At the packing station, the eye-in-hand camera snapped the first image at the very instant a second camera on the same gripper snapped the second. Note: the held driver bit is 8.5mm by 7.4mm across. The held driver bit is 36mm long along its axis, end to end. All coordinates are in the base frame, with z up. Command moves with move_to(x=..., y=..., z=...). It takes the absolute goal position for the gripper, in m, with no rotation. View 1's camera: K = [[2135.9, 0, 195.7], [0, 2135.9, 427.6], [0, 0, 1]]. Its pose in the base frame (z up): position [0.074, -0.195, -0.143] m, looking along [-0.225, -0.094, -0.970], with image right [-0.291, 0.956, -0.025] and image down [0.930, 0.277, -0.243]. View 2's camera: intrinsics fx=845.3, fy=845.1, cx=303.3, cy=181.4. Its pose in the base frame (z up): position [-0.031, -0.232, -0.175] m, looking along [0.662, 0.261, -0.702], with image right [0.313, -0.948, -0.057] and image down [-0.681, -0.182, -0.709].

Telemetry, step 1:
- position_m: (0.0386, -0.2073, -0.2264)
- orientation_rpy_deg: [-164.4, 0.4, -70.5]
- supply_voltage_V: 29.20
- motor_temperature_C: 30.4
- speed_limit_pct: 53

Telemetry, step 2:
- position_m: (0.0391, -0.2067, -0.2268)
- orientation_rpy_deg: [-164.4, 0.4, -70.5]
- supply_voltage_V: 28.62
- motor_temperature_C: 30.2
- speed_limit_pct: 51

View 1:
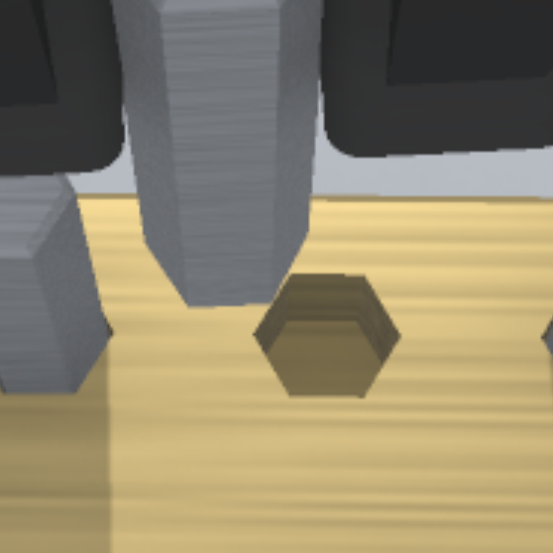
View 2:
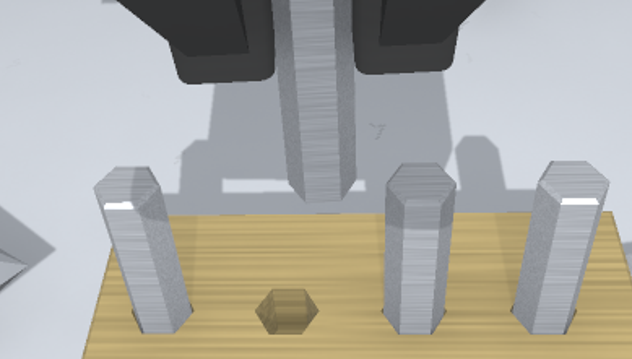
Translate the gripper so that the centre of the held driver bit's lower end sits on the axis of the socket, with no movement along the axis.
move_to(x=0.0355, y=-0.2014, z=-0.2268)
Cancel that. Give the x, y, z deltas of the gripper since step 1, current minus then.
(0.0005, 0.0006, -0.0004)
